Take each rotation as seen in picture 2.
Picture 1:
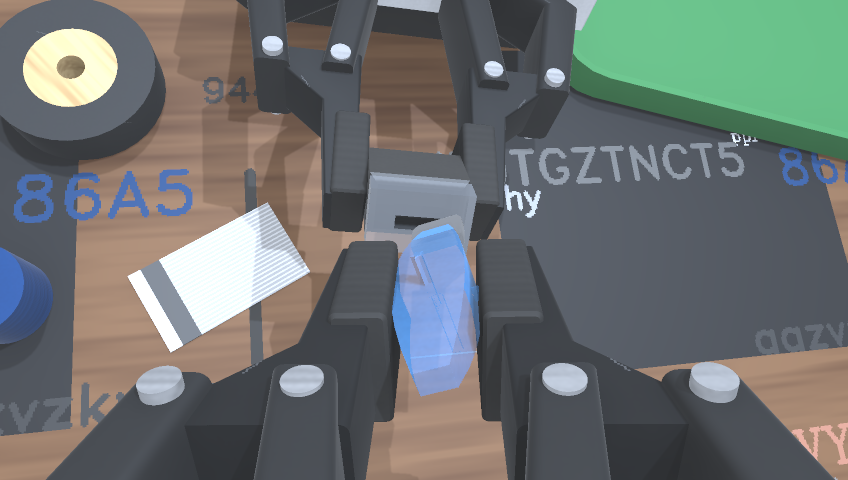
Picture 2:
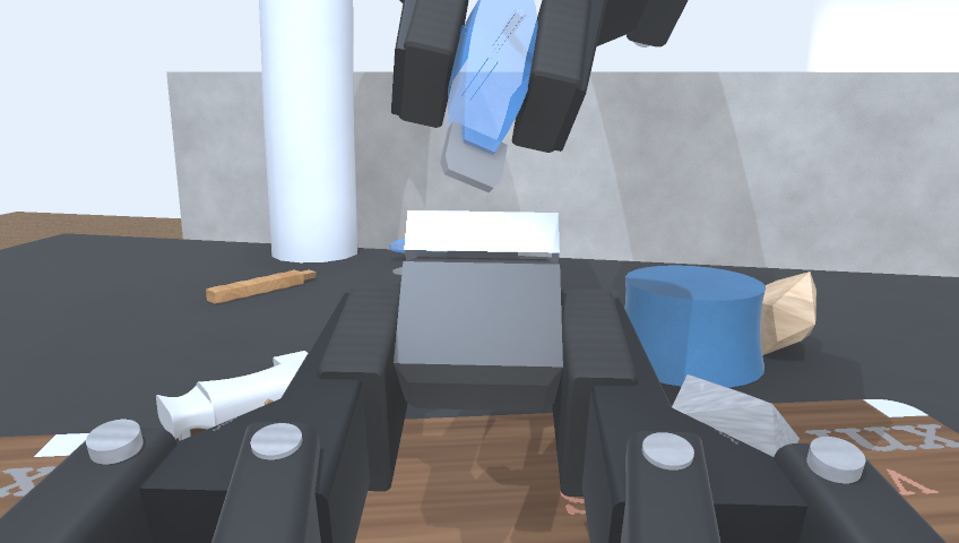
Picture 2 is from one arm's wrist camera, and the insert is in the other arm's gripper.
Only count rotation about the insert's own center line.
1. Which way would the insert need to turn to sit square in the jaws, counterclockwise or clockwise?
Counterclockwise
